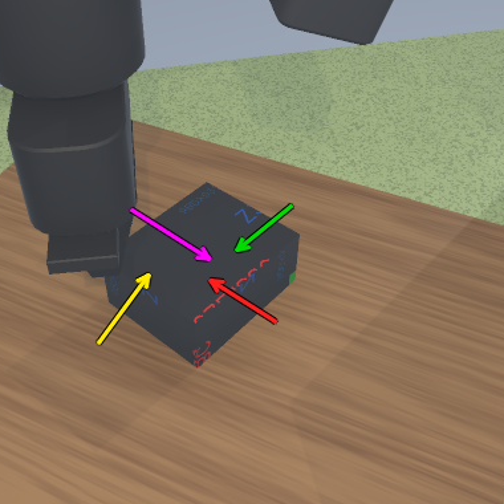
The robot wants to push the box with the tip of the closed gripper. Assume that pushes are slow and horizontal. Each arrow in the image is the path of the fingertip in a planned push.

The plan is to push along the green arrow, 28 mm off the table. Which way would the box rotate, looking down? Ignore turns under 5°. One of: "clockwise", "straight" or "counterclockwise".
clockwise
